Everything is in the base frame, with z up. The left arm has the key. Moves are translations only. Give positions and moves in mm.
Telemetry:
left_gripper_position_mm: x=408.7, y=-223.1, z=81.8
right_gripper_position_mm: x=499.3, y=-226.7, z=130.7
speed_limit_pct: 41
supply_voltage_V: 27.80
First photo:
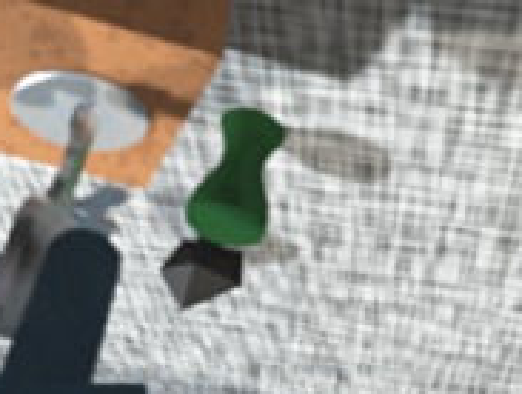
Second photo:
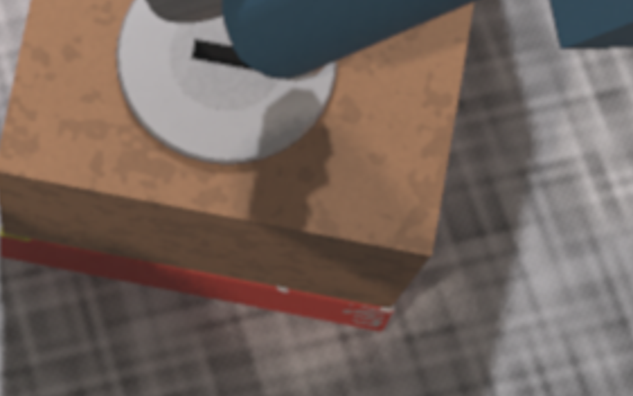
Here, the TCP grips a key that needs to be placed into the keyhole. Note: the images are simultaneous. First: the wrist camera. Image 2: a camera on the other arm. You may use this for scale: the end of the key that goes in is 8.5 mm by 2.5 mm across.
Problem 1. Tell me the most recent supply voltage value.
27.80 V
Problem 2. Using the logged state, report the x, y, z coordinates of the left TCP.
x=408.7, y=-223.1, z=81.8
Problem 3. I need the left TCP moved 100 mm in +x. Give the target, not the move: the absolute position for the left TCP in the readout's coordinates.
x=508.7, y=-223.1, z=81.8
